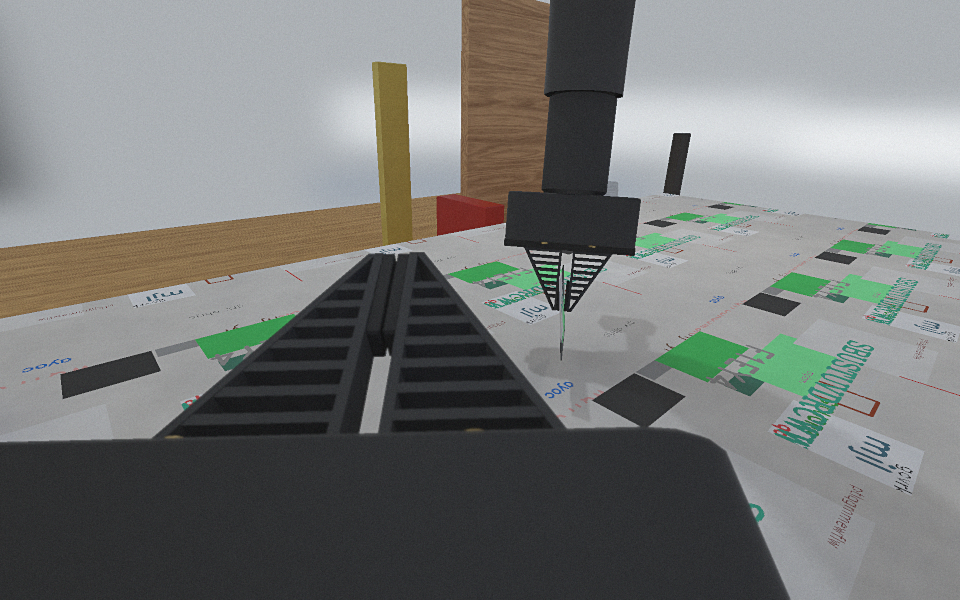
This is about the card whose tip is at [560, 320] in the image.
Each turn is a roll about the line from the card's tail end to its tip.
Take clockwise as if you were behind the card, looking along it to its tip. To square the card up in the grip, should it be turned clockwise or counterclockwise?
Counterclockwise
